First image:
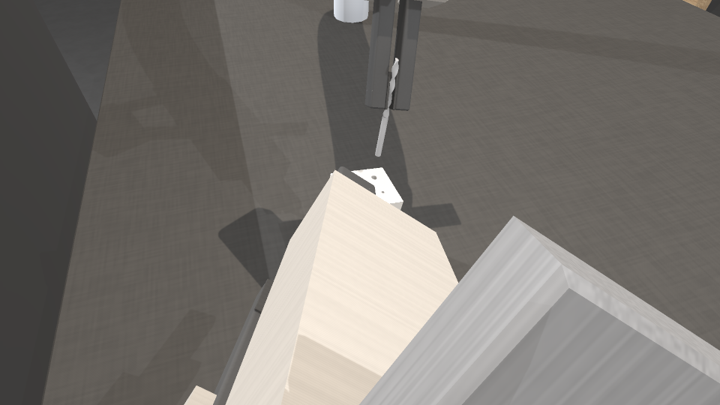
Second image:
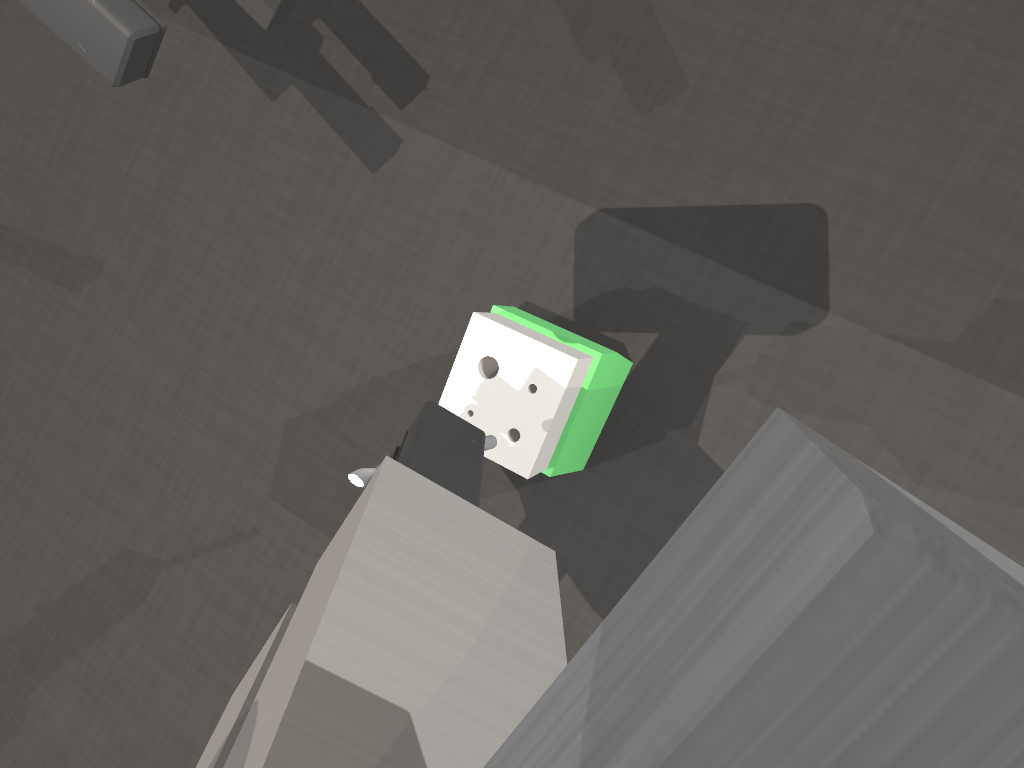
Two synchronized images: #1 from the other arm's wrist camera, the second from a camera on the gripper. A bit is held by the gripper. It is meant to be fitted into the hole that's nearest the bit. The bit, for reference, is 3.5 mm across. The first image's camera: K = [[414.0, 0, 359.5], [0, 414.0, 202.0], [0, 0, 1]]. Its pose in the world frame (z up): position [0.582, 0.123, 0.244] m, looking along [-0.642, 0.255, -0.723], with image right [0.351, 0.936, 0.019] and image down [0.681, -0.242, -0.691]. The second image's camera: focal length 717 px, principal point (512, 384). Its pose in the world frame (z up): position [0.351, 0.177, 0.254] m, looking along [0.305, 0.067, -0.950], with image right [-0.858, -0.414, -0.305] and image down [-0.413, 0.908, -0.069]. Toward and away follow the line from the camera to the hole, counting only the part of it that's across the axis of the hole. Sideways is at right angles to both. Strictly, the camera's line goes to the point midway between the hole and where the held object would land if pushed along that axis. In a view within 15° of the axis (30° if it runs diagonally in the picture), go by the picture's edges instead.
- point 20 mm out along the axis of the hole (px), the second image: (484, 446)
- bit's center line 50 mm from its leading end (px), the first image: (392, 79)
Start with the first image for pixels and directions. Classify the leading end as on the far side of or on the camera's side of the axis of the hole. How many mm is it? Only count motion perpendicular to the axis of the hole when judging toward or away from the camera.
camera's side, 0.2 mm
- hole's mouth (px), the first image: (374, 177)
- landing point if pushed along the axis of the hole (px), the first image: (372, 177)
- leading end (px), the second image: (491, 441)
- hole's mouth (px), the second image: (513, 435)
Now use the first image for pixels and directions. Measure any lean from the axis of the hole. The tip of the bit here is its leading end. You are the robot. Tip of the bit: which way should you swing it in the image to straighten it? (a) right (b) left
b
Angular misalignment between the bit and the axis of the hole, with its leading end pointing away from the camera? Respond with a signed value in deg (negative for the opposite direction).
+1
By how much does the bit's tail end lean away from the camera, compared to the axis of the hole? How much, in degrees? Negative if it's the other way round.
-1
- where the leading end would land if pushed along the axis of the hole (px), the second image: (516, 432)
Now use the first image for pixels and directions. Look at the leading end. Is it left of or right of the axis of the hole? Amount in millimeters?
left, 1.1 mm
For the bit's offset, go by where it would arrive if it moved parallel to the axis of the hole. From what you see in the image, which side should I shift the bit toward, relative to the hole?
The right
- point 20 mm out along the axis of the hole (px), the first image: (380, 152)
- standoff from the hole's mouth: 17.6 mm
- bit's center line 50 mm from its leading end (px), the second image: (389, 470)
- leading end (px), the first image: (377, 155)
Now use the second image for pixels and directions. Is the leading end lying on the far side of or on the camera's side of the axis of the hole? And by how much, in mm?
camera's side, 1.0 mm
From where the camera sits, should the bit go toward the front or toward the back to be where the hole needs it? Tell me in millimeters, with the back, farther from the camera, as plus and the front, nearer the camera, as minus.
+1.0 mm
